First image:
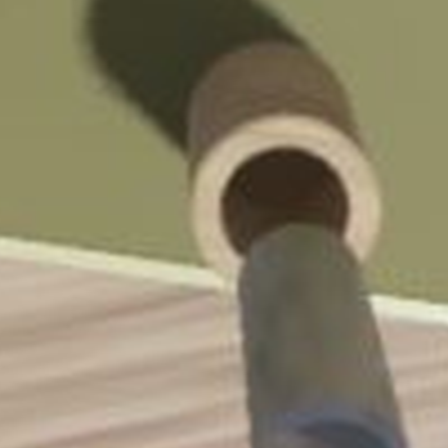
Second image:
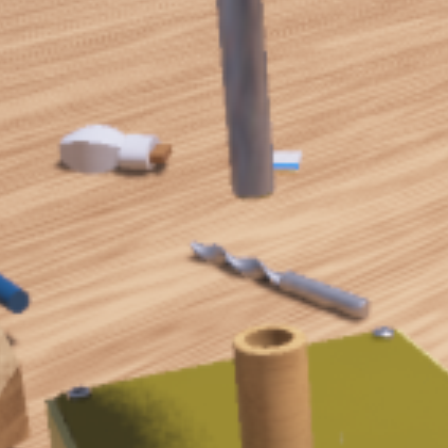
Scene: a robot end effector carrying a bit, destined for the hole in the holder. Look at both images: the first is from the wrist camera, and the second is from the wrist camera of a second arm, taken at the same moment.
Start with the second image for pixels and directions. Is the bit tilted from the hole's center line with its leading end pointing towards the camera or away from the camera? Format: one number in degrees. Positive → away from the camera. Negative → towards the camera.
0
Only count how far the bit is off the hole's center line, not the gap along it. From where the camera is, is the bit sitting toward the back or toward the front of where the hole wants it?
back
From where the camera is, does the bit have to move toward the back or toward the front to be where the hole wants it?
front
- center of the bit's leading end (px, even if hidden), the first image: (300, 282)
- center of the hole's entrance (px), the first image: (284, 210)
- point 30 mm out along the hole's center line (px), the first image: (302, 319)
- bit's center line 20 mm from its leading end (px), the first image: (316, 373)
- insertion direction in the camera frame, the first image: [0.00, -0.18, 0.98]
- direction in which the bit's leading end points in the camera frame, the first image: [0.00, -0.18, 0.98]
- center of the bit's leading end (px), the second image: (253, 194)
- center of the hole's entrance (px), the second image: (269, 337)
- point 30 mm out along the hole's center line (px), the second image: (258, 187)
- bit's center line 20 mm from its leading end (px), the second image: (245, 87)
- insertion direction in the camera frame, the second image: [0.06, 0.92, 0.38]
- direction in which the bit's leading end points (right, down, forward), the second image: [0.06, 0.92, 0.38]
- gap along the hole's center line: 28.2 mm
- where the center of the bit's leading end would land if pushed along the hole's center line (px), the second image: (264, 334)
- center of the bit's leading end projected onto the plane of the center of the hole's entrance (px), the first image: (284, 185)
